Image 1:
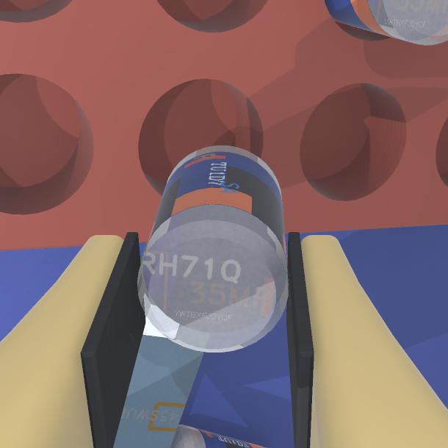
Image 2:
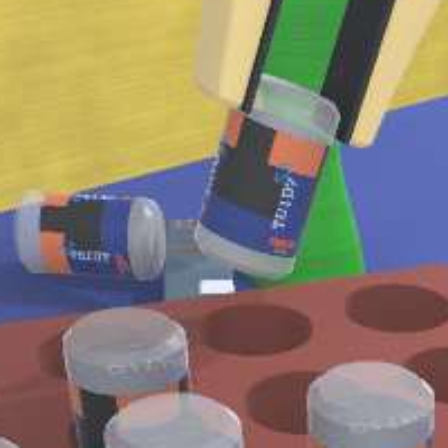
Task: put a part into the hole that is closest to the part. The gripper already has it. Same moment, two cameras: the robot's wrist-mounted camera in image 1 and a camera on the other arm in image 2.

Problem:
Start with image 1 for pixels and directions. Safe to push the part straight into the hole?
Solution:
No. Tilt the part's tail end 22 degrees right, pivoting on its leading end. Shift the part 7.3 mm up in the image. Then push it straight in.
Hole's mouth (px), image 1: (202, 145)
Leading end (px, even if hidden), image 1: (223, 198)
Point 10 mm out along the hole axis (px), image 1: (217, 158)
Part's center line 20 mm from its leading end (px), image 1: (218, 239)
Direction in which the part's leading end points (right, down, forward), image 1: [0.00, -0.47, 0.88]
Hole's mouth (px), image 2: (255, 328)
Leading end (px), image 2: (241, 261)
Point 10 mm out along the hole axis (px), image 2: (252, 289)
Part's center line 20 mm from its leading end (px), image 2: (265, 179)
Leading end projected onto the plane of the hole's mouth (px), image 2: (244, 316)
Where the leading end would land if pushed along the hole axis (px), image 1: (202, 177)
